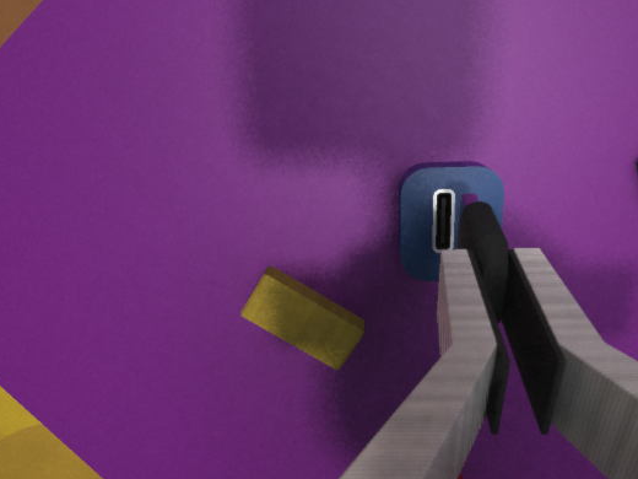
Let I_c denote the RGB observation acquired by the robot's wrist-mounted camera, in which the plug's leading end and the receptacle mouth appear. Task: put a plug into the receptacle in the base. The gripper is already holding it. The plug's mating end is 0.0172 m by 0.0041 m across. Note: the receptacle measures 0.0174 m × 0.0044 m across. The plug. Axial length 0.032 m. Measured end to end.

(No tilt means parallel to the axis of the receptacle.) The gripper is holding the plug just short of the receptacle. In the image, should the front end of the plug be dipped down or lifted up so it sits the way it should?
down

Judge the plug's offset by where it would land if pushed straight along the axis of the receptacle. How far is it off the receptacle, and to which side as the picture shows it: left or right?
3.1 mm to the right

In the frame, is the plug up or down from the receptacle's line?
It's up from the line in the frame.
